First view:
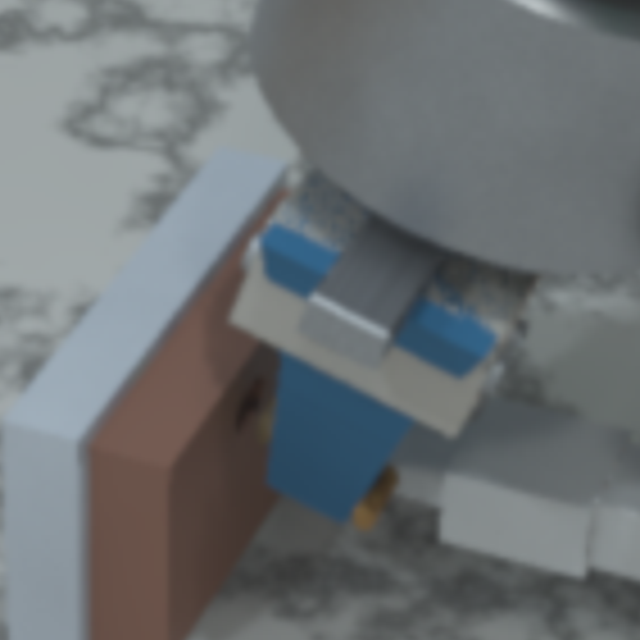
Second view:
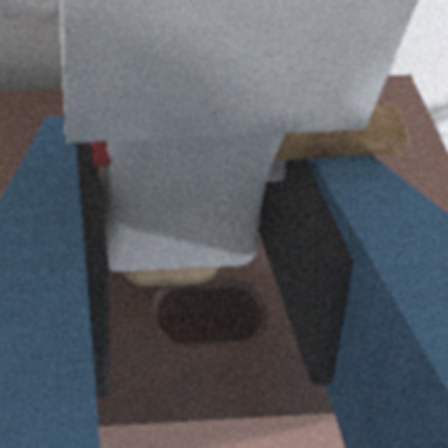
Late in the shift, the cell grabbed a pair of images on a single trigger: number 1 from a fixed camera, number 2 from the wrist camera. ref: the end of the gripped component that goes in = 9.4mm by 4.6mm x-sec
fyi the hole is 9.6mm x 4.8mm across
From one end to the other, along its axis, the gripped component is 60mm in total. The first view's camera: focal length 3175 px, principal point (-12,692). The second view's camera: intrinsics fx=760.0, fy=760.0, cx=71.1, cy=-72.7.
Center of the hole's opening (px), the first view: (250,403)
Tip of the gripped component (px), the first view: (268,417)
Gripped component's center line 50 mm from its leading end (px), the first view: (615,506)
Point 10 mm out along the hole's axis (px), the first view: (318,420)
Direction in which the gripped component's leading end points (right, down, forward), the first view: [-0.90, -0.27, 0.34]
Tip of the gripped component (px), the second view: (168,261)
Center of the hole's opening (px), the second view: (209,312)
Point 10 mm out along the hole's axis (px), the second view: (223,260)
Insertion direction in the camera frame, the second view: [0.01, 0.76, 0.65]
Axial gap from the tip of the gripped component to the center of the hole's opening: 2 mm
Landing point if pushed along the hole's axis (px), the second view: (167,269)
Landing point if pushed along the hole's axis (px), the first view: (258,414)
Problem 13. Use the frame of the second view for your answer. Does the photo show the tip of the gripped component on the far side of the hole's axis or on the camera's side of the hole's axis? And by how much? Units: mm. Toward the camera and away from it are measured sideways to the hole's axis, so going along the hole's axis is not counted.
Far side, 3 mm
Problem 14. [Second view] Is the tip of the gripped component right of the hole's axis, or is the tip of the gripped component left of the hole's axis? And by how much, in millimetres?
Left, 5 mm
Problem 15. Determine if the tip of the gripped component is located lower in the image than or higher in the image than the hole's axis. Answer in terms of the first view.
Lower
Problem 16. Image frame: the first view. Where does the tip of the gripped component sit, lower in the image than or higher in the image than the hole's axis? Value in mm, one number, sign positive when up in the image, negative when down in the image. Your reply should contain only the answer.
-1
